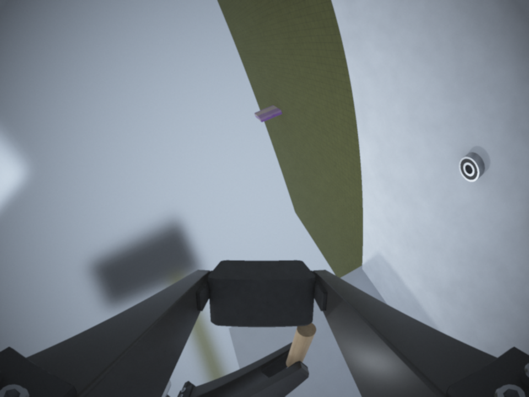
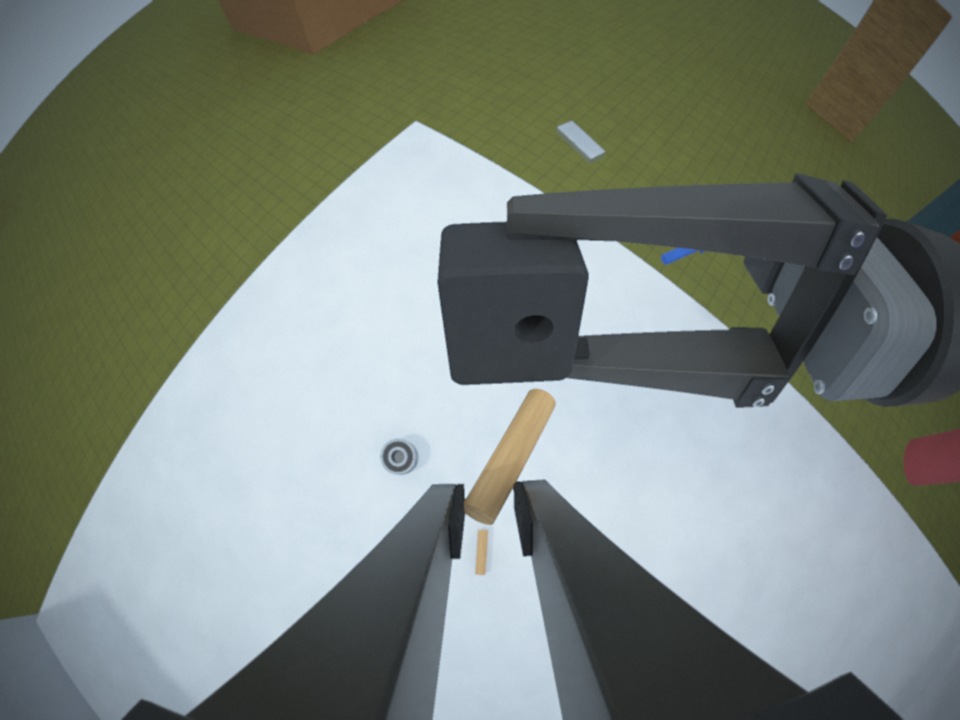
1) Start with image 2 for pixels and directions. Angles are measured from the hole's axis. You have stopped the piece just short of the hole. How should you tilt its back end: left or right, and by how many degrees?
Right, 28°

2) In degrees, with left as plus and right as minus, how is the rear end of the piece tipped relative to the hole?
+28°

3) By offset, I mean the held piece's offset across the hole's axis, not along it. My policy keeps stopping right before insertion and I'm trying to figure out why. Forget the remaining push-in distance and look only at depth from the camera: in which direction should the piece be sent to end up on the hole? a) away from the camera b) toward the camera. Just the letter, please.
b

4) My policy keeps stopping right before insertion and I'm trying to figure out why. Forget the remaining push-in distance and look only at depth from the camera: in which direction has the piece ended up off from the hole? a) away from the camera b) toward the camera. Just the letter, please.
a

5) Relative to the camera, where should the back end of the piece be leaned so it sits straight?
Away from the camera

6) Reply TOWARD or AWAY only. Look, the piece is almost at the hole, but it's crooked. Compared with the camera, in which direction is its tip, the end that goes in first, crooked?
AWAY
